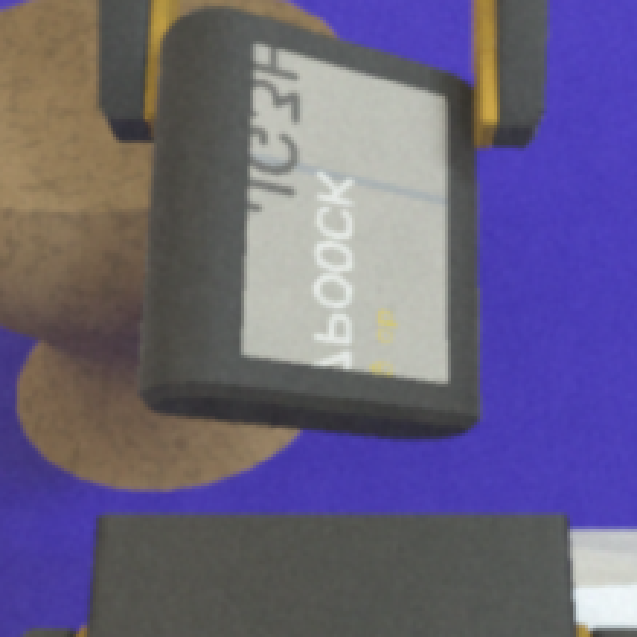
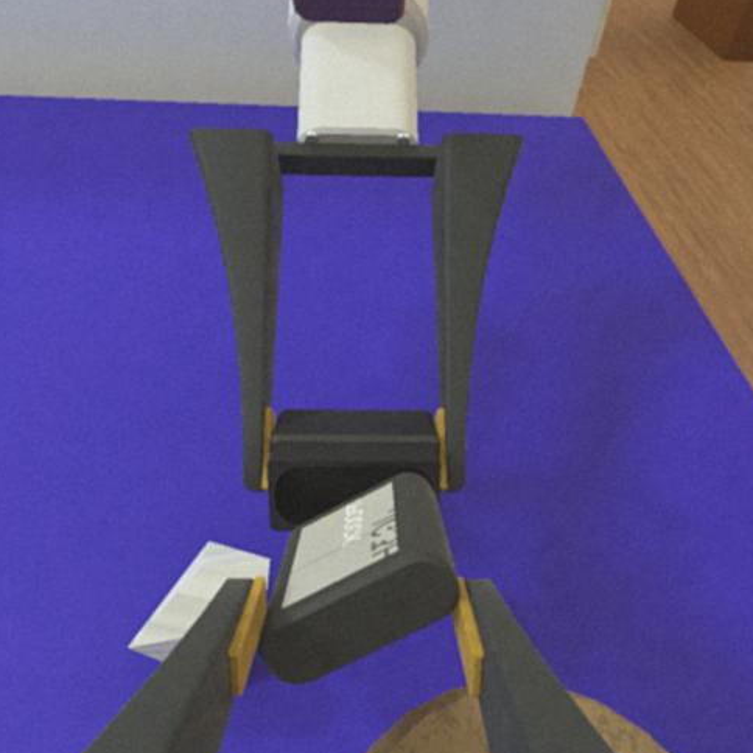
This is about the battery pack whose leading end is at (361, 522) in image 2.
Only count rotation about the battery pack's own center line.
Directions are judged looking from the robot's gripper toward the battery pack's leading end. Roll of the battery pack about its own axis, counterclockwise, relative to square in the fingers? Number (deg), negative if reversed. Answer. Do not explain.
29
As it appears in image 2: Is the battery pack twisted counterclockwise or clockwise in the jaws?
Counterclockwise
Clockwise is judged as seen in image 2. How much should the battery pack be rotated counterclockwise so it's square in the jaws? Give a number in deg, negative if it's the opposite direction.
-29
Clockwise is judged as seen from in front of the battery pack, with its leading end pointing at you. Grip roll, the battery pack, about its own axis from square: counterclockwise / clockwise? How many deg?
Clockwise, 29°
